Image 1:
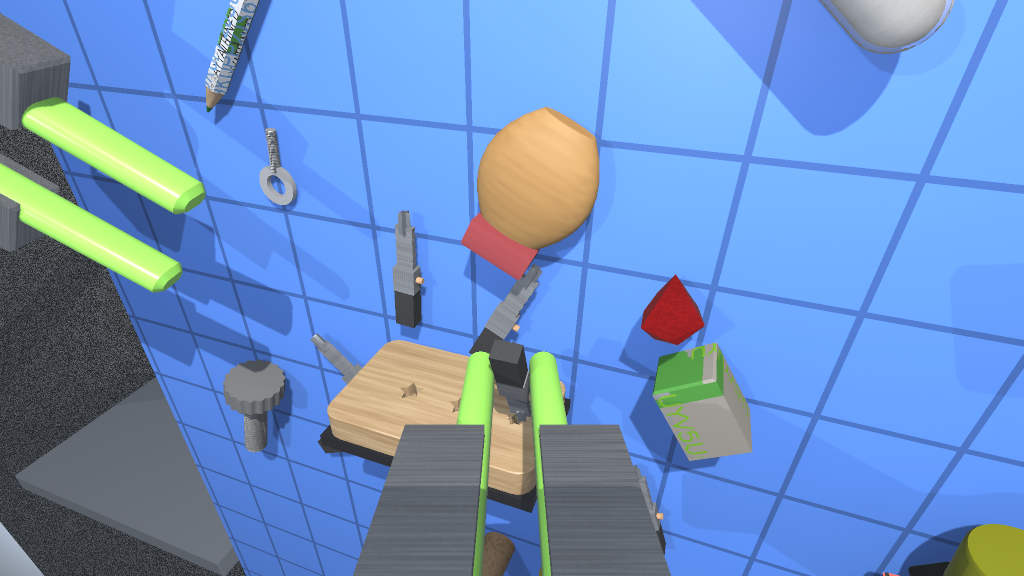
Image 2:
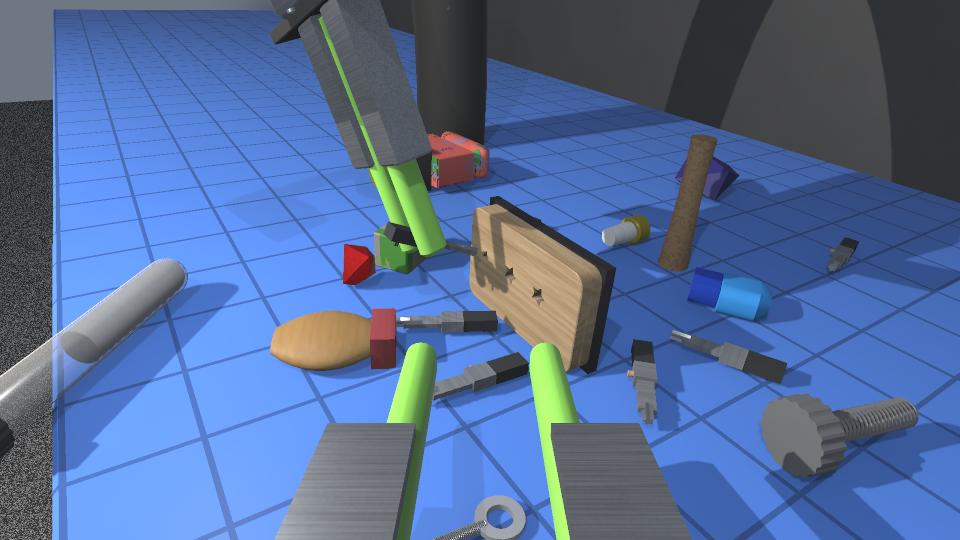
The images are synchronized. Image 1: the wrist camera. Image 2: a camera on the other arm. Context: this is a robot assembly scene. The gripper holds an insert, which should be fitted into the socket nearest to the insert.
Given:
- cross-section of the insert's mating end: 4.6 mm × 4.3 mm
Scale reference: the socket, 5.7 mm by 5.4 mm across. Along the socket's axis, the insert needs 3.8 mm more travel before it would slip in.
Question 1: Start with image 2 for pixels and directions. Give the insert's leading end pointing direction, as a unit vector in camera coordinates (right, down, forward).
[0.75, 0.16, 0.64]
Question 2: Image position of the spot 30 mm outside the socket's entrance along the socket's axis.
(432, 268)
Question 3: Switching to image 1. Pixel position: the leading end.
(522, 417)
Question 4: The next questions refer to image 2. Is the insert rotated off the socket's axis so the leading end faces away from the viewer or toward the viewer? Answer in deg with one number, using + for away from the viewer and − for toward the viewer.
13
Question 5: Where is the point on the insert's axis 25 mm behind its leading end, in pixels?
(435, 242)
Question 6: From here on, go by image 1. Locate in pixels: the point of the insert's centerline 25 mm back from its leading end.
(515, 388)
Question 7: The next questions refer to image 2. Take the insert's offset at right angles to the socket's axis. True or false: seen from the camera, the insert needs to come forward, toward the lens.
True
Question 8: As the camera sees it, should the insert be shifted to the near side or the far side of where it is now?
the near side
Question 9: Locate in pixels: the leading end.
(475, 251)
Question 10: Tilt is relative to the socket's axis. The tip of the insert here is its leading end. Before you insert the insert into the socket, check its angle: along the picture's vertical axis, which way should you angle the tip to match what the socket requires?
Up
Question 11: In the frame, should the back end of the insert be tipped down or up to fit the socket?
down
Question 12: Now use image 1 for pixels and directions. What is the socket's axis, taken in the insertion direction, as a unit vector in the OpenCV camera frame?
[-0.02, 0.85, 0.52]
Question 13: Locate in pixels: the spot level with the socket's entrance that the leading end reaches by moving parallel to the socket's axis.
(522, 424)
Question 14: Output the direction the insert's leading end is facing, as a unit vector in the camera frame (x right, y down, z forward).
[0.11, 0.58, 0.81]
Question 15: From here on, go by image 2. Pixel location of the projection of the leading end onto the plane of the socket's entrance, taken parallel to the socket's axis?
(481, 250)
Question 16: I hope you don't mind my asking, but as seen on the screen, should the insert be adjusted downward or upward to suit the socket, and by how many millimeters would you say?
Downward, 3.1 mm
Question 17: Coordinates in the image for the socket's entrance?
(485, 255)
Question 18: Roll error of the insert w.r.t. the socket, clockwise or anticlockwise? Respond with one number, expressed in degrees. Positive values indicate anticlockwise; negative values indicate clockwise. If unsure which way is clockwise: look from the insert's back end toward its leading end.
2
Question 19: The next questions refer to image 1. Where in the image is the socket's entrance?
(514, 419)
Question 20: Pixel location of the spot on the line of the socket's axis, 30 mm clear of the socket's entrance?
(516, 356)
